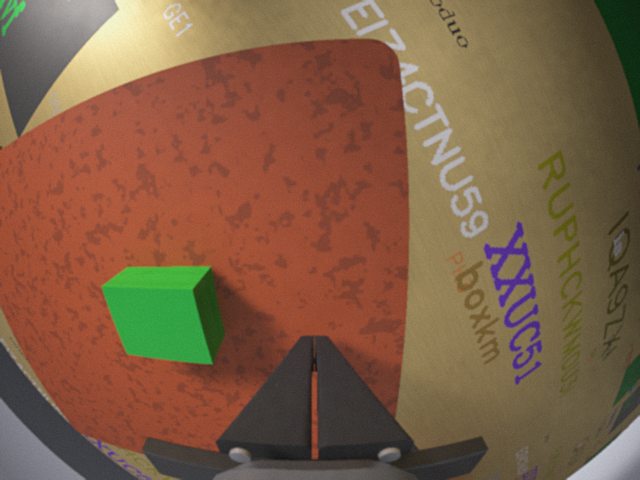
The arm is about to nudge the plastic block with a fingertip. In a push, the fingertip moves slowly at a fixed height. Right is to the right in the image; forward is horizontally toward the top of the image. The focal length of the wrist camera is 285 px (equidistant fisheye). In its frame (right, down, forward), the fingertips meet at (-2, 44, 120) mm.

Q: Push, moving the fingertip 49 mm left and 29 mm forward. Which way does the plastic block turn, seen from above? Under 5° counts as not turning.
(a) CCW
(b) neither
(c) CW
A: a

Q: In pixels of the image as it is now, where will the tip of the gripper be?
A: (196, 279)

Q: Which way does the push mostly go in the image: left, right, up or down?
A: left

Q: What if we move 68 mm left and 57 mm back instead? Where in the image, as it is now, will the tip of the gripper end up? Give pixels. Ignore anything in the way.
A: (199, 408)

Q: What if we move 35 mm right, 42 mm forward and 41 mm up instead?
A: (444, 300)
